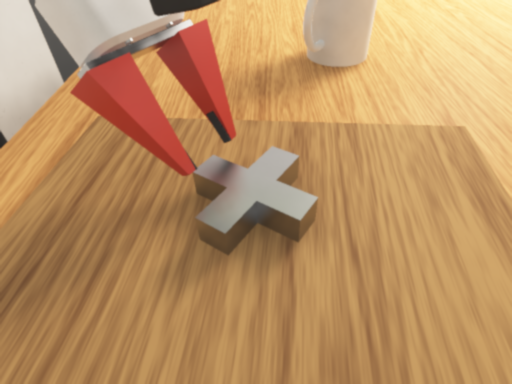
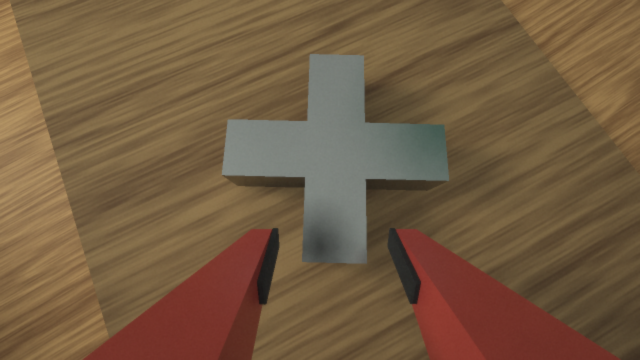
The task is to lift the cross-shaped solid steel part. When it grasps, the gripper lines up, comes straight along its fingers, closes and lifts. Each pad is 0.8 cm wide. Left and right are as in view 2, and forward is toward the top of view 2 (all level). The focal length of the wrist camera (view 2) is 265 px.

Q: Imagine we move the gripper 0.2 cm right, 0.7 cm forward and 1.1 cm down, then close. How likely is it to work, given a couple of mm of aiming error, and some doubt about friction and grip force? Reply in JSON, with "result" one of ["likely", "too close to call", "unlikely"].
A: {"result": "too close to call"}

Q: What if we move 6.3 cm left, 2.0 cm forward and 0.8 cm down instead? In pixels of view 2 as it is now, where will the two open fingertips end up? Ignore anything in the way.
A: (122, 185) and (219, 185)

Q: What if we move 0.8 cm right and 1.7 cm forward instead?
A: (302, 189) and (406, 189)

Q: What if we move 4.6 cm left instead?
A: (145, 236) and (254, 236)
